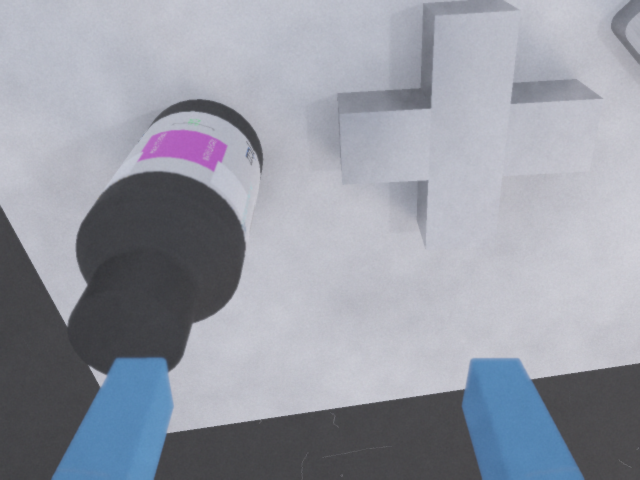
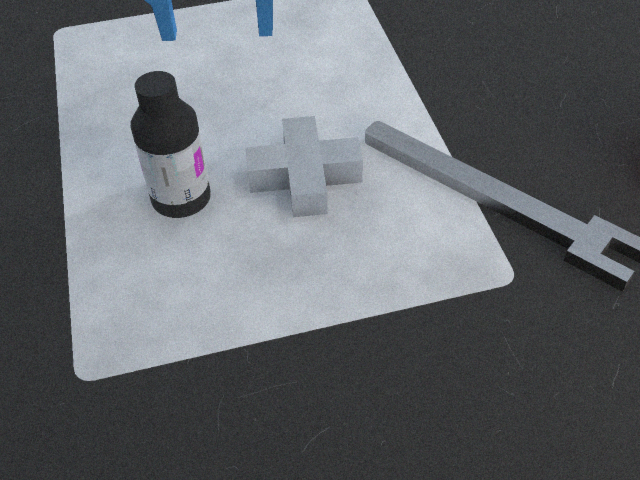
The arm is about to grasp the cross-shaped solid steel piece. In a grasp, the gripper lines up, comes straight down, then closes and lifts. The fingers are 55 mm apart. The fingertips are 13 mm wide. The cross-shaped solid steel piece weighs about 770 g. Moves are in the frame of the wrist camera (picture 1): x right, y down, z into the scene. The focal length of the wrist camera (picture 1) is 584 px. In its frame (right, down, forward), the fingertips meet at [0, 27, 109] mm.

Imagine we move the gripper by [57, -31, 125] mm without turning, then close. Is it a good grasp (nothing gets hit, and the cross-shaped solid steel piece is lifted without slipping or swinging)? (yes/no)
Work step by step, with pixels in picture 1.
Open fingertips: [393, 230] and [531, 230]
Their height above the table: 17 mm
Way in: clear.
The fingers overlap it by 7 mm from their tips.
Width at the pads: 27 mm
Once gripped, the pads press on it head-on.
Weight: about 770 g
Center of mass: [460, 131], 40 mm horizontally from the middle of where it's gripped
That's more twist than the pads can resist.
Answer: no

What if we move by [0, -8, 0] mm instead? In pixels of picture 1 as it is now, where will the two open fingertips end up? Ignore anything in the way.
[169, 342] and [466, 342]

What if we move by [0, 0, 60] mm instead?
[223, 332] and [413, 332]

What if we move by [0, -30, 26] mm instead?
[198, 227] and [438, 227]

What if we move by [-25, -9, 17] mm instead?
[73, 325] and [329, 324]

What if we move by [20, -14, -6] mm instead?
[276, 309] and [588, 309]
